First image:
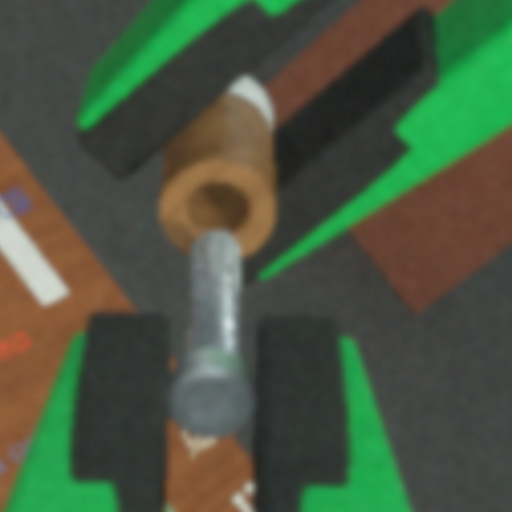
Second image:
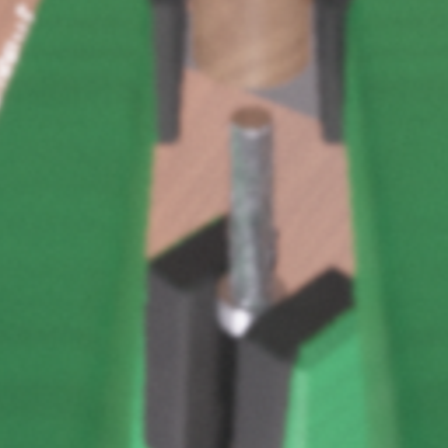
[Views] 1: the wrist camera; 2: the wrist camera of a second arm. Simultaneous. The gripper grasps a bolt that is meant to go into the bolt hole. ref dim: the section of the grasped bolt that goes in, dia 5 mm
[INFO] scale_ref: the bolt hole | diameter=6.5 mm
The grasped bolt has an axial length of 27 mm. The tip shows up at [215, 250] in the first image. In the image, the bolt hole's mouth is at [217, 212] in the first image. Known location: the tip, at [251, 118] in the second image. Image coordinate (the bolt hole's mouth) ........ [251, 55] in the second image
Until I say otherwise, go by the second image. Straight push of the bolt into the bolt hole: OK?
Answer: Yes. It's lined up and straight, so push it straight in.
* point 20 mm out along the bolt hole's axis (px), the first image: [214, 313]
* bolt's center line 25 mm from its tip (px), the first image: [211, 393]
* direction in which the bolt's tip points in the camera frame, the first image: [0.01, -0.51, 0.86]
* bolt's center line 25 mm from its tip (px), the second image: [252, 299]
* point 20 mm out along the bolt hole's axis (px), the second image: [251, 208]
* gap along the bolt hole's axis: 8.0 mm
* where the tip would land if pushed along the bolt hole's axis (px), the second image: [251, 55]
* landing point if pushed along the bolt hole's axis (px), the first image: [216, 212]
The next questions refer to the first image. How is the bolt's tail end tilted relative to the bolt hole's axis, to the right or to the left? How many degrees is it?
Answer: 0 degrees
